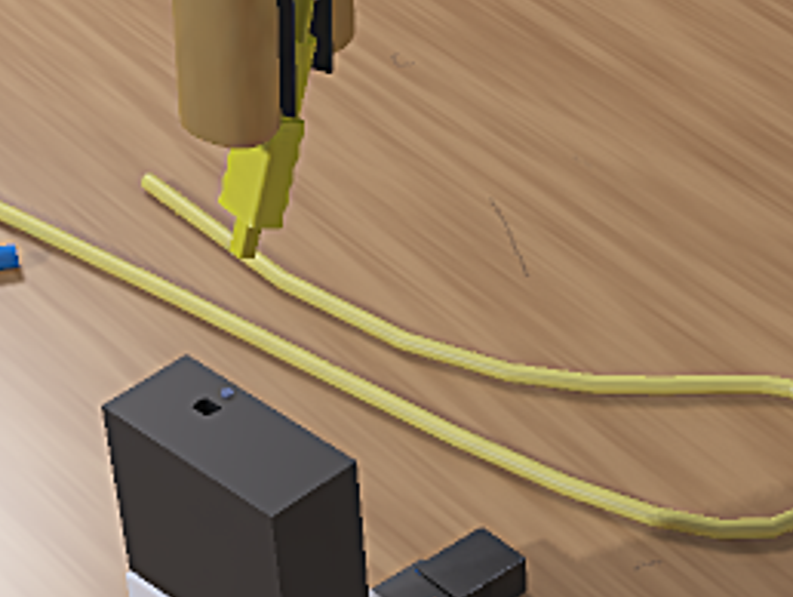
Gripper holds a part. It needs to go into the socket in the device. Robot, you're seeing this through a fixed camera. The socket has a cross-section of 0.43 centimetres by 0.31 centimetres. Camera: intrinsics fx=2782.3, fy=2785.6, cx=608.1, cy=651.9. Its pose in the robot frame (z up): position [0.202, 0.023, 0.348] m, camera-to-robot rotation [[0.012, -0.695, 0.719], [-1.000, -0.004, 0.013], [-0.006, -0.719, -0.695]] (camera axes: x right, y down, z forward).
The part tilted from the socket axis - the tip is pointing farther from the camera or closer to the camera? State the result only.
closer
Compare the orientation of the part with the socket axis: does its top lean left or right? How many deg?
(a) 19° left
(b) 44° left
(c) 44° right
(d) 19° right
d
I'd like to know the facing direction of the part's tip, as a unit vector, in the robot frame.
[-0.28, 0.27, -0.92]
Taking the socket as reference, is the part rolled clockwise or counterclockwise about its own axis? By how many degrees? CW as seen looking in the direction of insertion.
Hard to tell from this view: probably between 20° clockwise and 26° counterclockwise. I'd look again from closer, or from another side.
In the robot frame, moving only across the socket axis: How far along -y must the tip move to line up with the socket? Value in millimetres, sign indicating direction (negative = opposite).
-8.2
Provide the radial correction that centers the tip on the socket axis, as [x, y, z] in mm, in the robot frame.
[-0.9, 8.2, 0.0]
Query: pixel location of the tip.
(241, 254)
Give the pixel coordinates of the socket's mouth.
(206, 407)
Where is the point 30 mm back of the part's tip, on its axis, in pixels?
(284, 62)
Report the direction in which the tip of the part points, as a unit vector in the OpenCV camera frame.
[-0.27, 0.86, 0.44]
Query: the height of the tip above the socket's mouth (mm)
28.6 mm
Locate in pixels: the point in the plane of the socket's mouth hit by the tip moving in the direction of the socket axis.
(259, 403)
